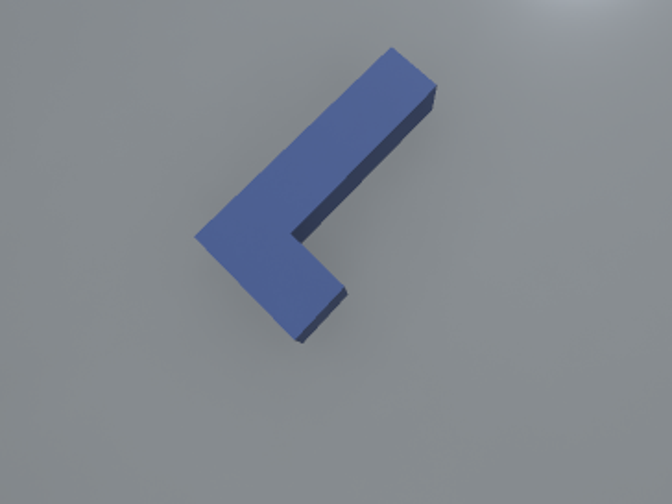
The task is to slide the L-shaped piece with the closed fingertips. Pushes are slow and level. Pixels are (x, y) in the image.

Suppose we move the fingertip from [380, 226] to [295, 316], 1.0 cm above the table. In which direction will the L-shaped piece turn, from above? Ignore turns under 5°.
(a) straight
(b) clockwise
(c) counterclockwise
b
